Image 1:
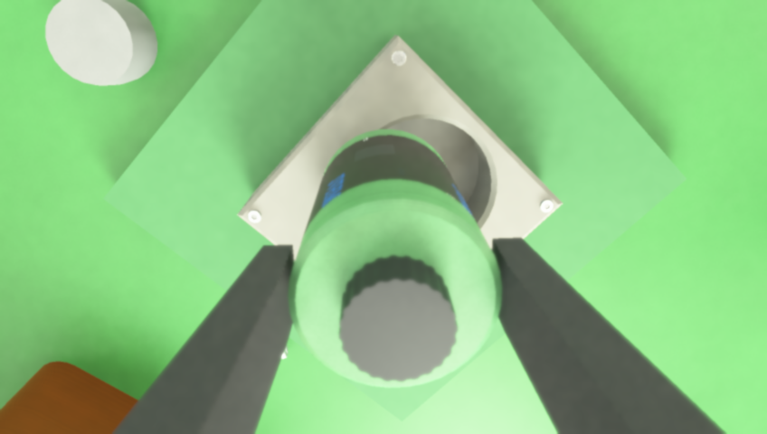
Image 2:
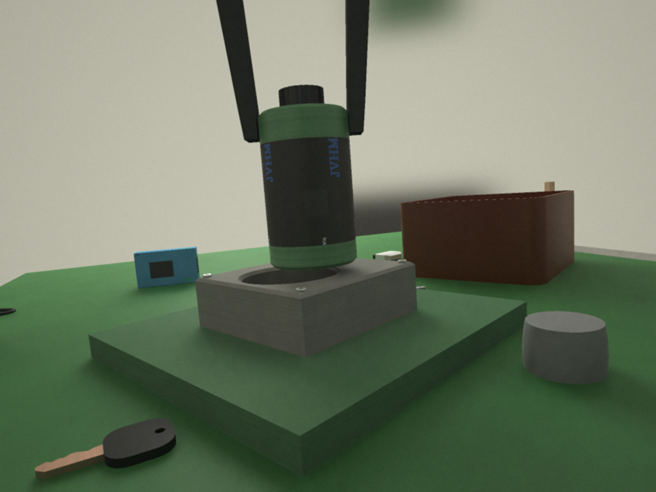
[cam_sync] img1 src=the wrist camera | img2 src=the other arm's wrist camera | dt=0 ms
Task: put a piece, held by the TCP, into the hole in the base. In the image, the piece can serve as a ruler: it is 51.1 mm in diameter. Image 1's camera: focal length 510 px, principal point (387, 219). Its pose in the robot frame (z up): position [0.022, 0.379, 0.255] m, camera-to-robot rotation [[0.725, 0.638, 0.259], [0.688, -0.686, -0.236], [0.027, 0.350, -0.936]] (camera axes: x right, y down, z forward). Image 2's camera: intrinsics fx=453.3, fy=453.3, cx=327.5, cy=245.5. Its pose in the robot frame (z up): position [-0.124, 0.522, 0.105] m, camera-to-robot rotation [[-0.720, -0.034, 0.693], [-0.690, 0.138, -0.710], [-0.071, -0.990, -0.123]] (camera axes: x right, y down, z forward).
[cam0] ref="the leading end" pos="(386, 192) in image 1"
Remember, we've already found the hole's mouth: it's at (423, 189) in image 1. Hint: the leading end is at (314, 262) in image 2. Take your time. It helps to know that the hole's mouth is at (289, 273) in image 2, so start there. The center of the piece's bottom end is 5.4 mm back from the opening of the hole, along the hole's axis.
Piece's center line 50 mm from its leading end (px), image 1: (390, 242)
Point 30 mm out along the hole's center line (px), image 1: (431, 214)
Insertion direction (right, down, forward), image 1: [-0.03, -0.35, 0.94]
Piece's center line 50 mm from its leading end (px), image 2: (307, 177)
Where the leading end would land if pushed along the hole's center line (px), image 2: (314, 271)
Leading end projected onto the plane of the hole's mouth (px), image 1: (385, 188)

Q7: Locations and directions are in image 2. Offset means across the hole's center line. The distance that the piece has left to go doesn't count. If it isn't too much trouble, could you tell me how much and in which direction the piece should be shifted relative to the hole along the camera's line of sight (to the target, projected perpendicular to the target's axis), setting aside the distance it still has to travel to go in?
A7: 1.6 mm away from the camera

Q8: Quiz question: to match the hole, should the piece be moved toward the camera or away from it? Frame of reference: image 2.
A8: Away from it
